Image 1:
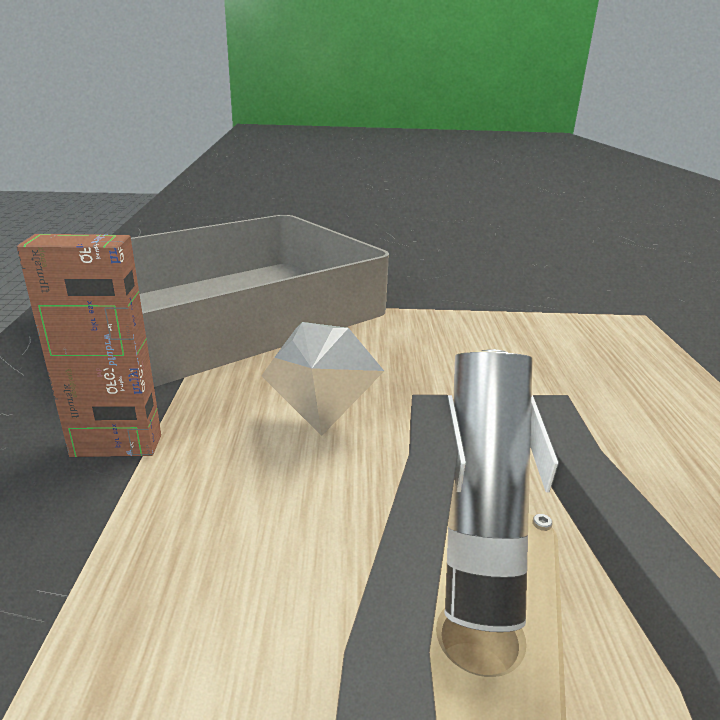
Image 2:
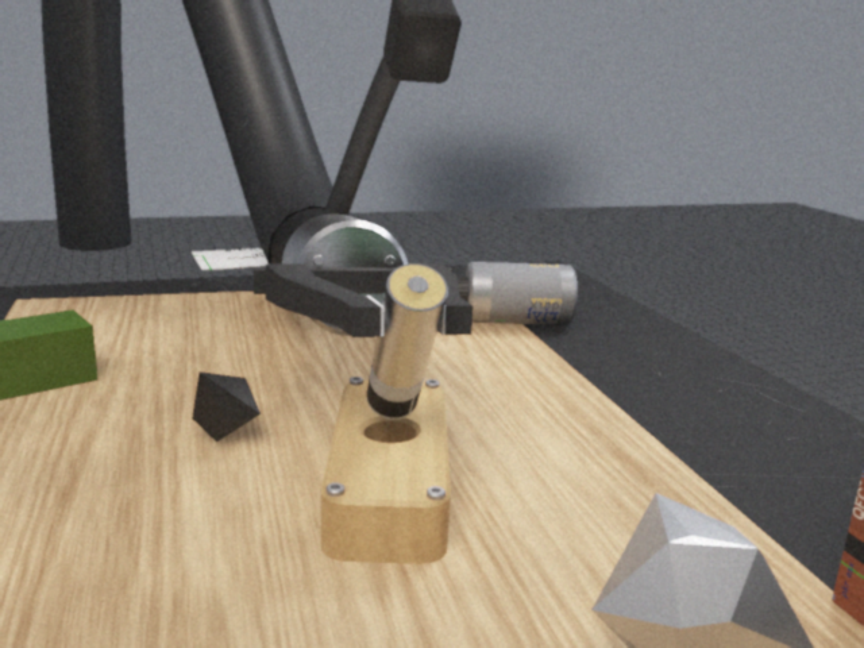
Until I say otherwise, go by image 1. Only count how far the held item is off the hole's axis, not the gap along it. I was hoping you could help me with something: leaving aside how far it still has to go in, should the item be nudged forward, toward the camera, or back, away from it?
back
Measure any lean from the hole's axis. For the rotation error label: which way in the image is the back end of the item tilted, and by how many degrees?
Left, 9°
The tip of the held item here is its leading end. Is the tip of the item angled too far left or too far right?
Too far right
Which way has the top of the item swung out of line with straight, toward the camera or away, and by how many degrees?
Away from the camera, 33°
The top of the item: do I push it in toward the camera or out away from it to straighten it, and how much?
In toward the camera, 33 degrees
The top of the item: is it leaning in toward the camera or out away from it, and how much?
Out away from the camera, 33 degrees
